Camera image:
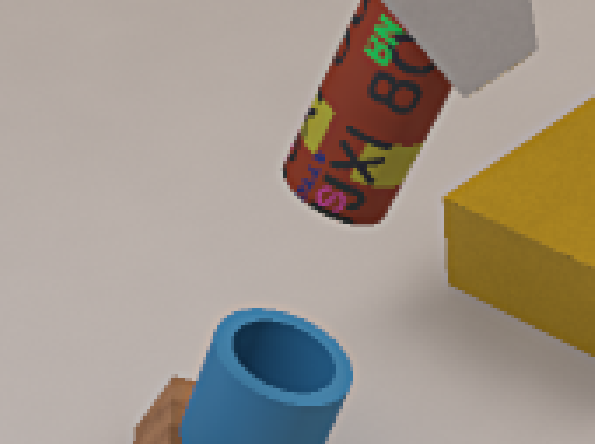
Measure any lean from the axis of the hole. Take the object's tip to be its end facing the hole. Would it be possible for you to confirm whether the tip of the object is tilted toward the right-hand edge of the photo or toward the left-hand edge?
It is tilted toward the left-hand edge.
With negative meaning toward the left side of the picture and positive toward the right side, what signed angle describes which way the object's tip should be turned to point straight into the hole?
+4°
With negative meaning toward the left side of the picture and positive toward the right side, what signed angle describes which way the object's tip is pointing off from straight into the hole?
-4°
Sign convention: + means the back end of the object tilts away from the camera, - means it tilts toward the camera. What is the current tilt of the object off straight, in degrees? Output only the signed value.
+3
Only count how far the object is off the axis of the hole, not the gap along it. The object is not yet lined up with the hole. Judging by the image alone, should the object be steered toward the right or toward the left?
Toward the right
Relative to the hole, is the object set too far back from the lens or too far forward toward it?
Too far forward toward the lens, 2 mm.
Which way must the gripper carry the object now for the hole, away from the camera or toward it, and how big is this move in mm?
Away from the camera, 2 mm.
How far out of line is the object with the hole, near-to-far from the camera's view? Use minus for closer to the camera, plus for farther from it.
-2 mm
